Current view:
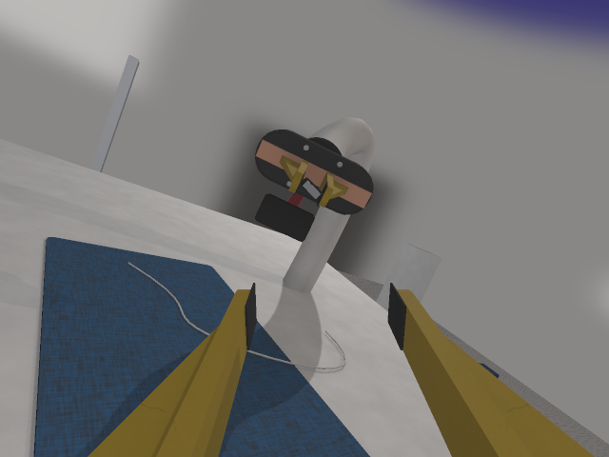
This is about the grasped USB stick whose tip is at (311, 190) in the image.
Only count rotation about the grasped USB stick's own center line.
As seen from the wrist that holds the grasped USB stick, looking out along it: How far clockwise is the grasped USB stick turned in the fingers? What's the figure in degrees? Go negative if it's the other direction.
-20
